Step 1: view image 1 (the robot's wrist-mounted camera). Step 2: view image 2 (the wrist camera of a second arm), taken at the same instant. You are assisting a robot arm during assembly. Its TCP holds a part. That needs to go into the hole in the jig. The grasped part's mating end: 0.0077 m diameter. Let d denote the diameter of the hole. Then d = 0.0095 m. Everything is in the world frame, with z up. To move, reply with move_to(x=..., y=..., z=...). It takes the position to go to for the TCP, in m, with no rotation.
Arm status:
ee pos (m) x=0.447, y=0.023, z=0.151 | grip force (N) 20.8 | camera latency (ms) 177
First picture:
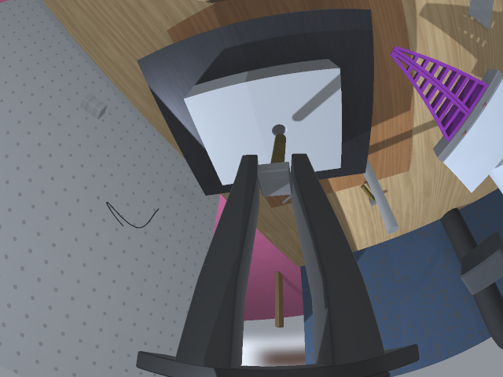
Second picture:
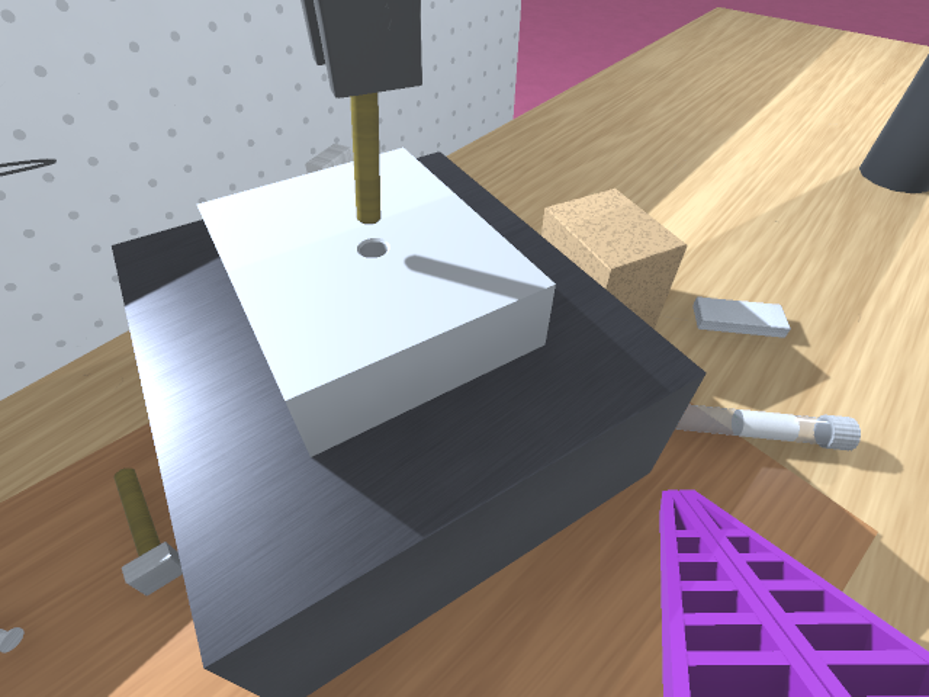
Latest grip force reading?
20.8 N
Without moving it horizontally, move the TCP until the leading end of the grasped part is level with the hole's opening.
move_to(x=0.447, y=0.023, z=0.140)
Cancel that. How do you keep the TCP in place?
move_to(x=0.447, y=0.023, z=0.151)
